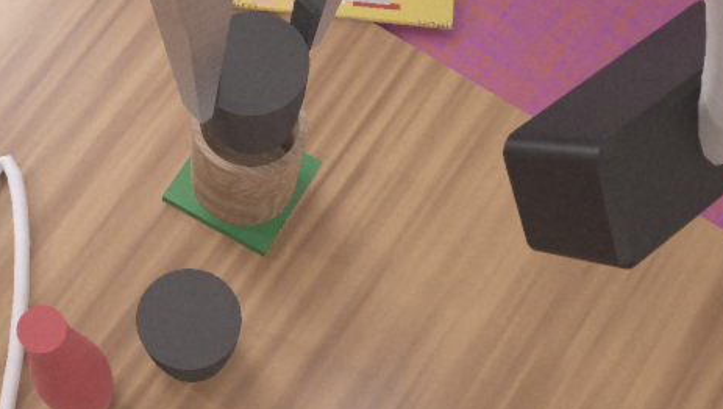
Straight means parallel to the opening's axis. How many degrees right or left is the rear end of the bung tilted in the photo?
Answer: 5° left.
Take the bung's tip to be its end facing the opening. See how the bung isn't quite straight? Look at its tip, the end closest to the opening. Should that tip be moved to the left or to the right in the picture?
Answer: Left
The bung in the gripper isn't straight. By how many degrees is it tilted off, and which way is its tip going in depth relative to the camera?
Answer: 4°, tip away from the camera
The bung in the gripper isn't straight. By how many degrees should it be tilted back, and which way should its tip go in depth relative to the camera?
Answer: 4°, tip toward the camera
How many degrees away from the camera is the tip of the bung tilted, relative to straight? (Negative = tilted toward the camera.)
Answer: 4°
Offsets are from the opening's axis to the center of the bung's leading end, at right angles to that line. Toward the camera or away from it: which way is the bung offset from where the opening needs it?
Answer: Toward
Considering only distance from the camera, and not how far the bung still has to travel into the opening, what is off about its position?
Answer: It is too close to the camera
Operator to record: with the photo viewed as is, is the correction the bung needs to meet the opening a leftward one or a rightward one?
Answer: Leftward
